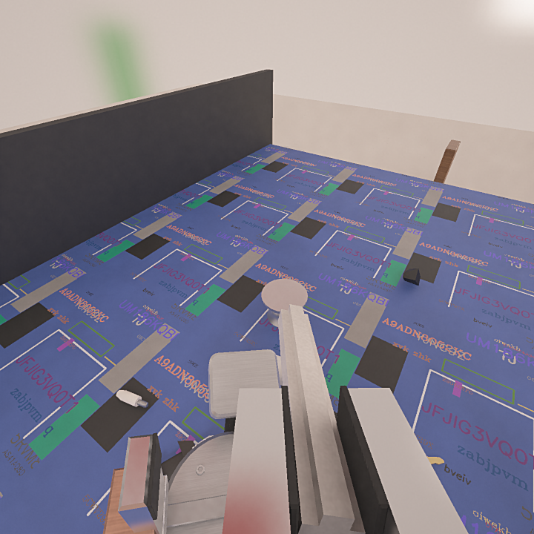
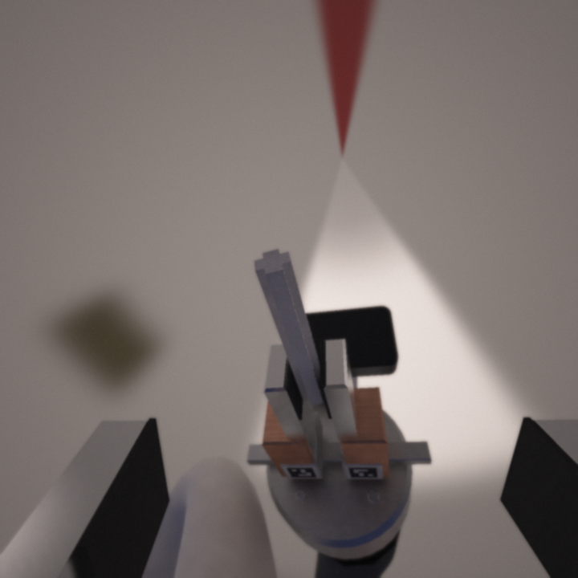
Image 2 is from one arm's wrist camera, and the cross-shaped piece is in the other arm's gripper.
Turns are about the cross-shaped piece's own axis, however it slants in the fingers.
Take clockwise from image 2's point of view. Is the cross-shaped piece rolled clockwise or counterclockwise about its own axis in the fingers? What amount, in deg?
12.4° counterclockwise
